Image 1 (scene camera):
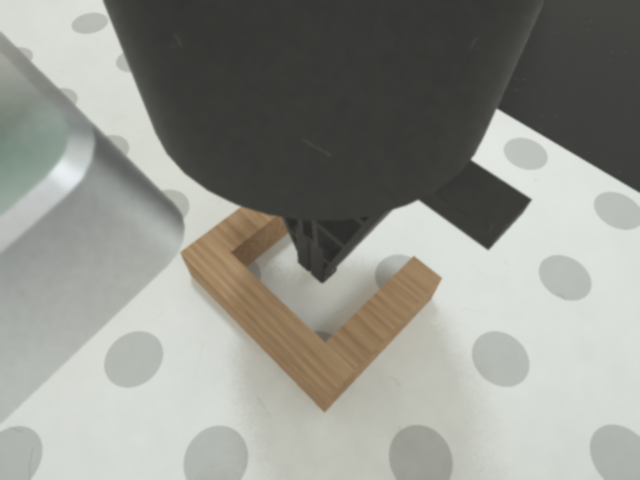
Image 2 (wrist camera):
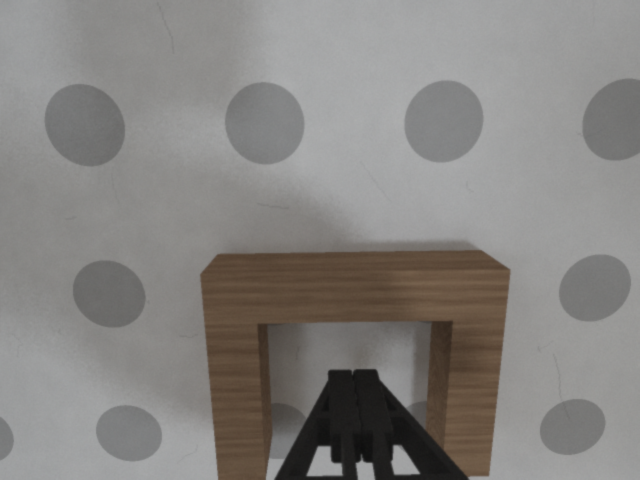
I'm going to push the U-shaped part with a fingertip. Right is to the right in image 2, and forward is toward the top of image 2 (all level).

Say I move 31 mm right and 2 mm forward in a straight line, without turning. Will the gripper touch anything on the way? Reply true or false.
true
